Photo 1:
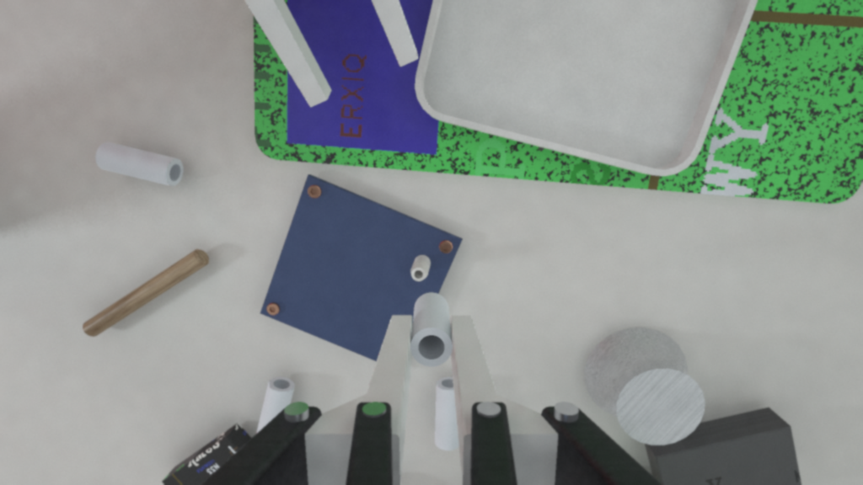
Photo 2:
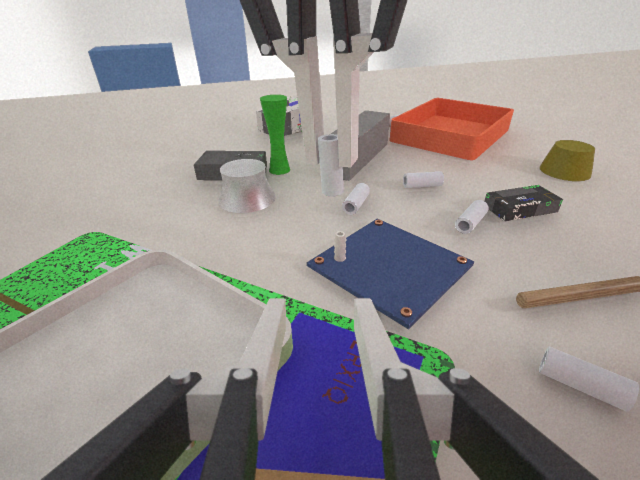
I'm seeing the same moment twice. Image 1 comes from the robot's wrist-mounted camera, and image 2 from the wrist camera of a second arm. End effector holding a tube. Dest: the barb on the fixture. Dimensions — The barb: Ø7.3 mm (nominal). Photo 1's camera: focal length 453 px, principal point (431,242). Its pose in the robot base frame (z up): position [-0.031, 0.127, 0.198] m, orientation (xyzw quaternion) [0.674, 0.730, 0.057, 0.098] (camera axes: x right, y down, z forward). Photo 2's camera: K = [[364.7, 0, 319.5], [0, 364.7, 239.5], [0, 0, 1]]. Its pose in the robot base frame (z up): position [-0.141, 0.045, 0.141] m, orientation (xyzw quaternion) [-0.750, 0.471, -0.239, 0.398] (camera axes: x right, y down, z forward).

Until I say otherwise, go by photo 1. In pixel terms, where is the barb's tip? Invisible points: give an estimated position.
(418,274)
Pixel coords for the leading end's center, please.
(431,308)
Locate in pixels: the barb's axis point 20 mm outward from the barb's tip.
(413,290)
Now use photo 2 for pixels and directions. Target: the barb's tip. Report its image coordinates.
(340,233)
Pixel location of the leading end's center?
(332,191)
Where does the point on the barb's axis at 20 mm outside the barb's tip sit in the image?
(340,203)
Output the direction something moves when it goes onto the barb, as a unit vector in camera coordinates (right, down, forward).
[0.02, 0.82, 0.57]
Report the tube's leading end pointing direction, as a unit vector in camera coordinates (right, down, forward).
[0.08, 0.84, 0.54]
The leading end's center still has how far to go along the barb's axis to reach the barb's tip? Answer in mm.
23.4 mm
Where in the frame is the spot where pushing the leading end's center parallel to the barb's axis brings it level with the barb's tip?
(332,226)
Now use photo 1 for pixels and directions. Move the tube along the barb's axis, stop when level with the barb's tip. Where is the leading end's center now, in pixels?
(435,288)
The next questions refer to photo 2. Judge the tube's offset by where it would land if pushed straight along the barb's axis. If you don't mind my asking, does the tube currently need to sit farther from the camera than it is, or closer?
closer
